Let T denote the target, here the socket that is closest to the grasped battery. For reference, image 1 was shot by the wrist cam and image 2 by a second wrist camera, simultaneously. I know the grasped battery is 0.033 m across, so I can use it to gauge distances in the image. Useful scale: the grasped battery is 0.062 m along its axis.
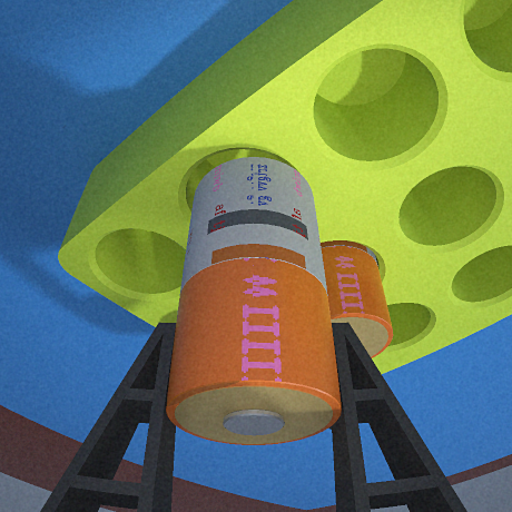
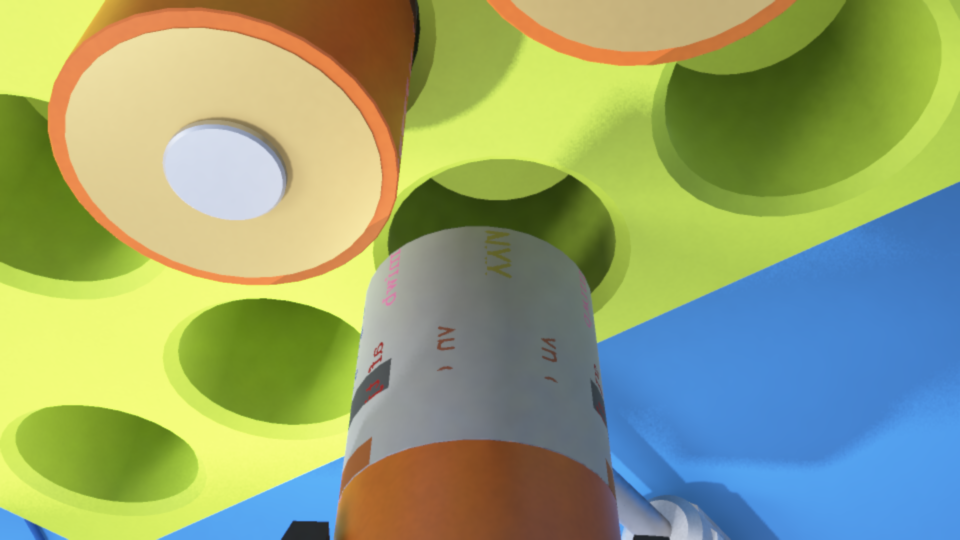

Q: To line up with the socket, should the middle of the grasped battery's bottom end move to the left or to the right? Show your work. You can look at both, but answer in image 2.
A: Tip at [478, 309], socket at [501, 259]
Gap along the axis ≈ 6.4 mm
Pushed straight in, it lands at [478, 278]
Its miss has a component of 23.0 px to the left
Scale that way ≈ 6.67 px/mm
Offset = 23.0 / 6.67 = 3.4 mm
=> right
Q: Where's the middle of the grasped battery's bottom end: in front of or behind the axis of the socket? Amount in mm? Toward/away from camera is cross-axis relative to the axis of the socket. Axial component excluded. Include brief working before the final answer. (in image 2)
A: Image 2: tip at [478, 309], socket at [501, 259]
Image 1: tip at [253, 205], socket at [243, 201]
Let g be the gap along the axis, d the offset away from image 2's camera, and s the offset to the right in image 2
s ≈ -3.5 mm
In image 2 it looks 7.2 mm out along the axis: 0.69 g + 0.72 d + 0.01 s = 7.2
In image 1 it looks 0.9 mm out along the axis: 0.66 g - 0.75 d + 0.1 s = 0.9
Solving: g = 6.4 mm, d = 3.9 mm
=> behind, 3.9 mm
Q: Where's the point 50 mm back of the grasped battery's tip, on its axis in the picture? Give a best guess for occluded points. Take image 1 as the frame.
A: [253, 369]
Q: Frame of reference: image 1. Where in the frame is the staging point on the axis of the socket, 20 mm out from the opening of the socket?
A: [241, 252]
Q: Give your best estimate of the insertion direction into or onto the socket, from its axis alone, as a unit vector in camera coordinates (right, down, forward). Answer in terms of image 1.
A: [0.00, -0.64, 0.77]
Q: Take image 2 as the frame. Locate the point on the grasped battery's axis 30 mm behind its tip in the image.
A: [477, 489]
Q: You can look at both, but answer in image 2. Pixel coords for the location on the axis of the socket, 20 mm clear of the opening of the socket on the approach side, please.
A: [503, 363]
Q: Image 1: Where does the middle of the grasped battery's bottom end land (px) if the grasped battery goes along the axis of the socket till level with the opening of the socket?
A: [253, 190]
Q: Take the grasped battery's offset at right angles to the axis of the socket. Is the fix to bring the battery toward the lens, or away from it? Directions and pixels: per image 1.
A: Away from the lens, 4.3 mm.
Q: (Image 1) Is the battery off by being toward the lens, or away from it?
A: Toward the lens, 4.3 mm.
